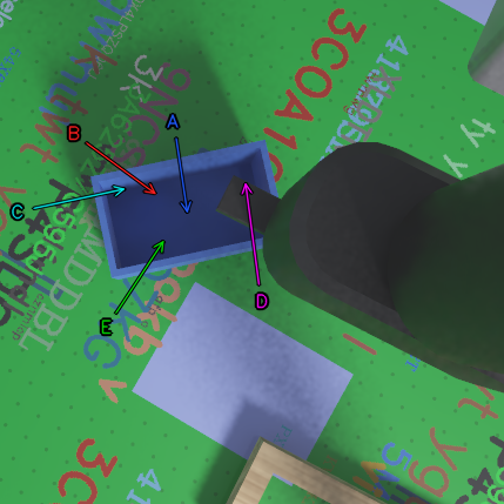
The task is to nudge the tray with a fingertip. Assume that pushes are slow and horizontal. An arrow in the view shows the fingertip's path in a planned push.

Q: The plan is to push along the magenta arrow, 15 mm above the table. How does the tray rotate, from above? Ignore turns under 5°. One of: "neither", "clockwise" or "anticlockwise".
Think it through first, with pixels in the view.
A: The push goes from (259, 284) to (245, 184).
In the view, it goes mostly up.
The center of mass is at (187, 213).
The push's line passes right of the center of mass.
Pushing up, right of the center of mass, turns it counterclockwise.
Answer: anticlockwise
